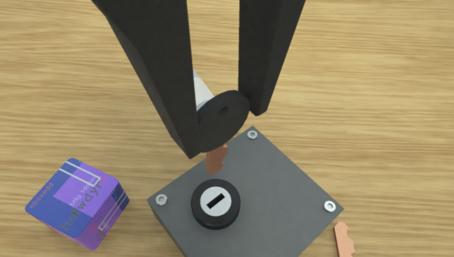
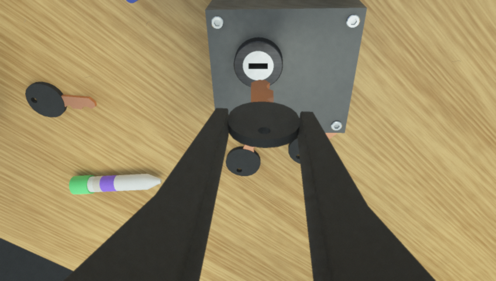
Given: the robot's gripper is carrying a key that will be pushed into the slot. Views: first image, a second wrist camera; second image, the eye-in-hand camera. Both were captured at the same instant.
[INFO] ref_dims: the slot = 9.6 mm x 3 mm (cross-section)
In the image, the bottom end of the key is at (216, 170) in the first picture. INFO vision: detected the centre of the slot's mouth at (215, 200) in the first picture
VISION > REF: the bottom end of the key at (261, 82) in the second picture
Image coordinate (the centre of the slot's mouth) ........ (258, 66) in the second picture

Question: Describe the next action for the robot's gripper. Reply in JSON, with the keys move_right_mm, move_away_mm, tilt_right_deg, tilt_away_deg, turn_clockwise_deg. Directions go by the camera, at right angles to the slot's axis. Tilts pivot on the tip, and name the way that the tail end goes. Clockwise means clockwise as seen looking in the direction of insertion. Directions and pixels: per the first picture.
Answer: {"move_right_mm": -0.1, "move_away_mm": -3.7, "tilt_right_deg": -2, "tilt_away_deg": -2, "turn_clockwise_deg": -2}
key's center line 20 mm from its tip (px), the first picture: (217, 143)
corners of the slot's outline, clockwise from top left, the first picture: (206, 204), (221, 192), (225, 197), (209, 209)
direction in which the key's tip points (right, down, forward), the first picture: [-0.06, 0.61, 0.79]
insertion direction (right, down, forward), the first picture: [-0.03, 0.58, 0.81]
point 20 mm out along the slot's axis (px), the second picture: (256, 83)
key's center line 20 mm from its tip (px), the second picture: (262, 105)
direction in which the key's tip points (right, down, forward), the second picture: [0.02, -0.58, 0.81]
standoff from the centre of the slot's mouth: 24.4 mm
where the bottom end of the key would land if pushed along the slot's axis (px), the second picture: (263, 60)
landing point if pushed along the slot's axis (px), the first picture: (216, 193)
